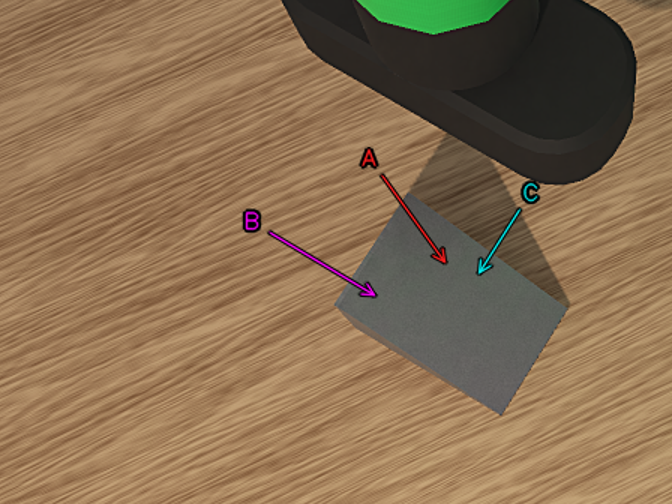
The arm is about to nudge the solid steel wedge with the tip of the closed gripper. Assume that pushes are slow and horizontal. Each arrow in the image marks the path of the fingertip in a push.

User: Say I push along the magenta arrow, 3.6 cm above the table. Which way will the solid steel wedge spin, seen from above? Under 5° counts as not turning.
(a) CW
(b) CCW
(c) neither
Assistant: b
